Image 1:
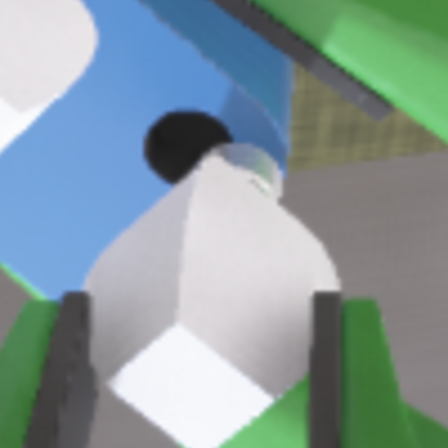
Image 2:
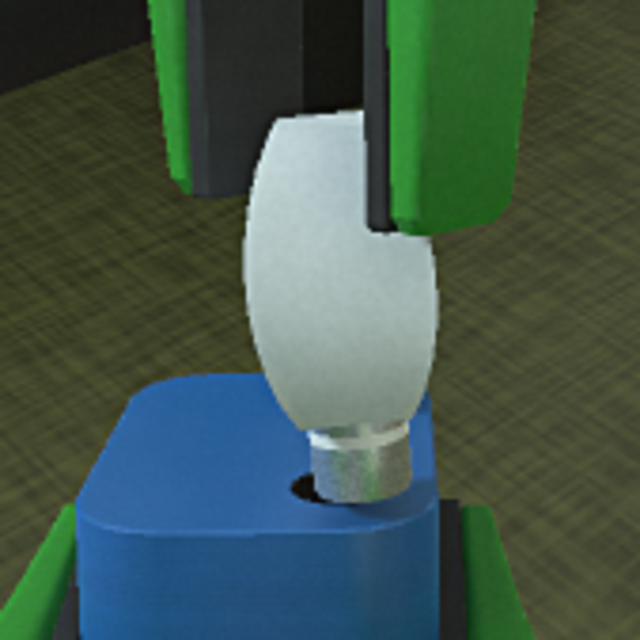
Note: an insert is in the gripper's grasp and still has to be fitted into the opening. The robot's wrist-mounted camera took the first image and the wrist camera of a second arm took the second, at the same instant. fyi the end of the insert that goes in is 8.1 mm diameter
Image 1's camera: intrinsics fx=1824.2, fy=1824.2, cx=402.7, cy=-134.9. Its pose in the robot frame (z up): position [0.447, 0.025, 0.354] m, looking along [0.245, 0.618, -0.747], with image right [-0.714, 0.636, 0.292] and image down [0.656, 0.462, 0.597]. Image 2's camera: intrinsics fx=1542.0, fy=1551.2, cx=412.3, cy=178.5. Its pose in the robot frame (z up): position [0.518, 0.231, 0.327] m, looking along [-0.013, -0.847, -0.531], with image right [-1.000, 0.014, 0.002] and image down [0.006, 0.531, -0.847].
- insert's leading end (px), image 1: (239, 176)
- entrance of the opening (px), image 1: (188, 149)
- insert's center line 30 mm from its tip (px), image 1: (190, 388)
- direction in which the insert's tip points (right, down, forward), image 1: [0.05, -0.41, 0.91]
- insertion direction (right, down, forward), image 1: [-0.02, -0.37, 0.93]
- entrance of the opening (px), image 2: (341, 486)
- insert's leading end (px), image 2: (364, 486)
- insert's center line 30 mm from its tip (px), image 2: (329, 125)
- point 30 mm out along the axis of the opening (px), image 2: (337, 138)
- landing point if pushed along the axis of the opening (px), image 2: (364, 507)
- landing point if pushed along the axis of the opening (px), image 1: (240, 167)
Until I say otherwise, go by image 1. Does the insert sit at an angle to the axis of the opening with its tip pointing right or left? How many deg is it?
right, 4 degrees
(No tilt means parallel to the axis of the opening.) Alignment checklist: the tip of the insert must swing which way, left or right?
left
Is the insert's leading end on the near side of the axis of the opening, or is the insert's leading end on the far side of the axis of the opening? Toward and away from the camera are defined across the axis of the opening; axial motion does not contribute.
far side
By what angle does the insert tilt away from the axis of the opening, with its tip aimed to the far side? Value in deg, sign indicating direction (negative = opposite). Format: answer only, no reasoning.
-3
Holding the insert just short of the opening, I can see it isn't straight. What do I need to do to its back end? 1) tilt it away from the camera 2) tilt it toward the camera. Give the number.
2
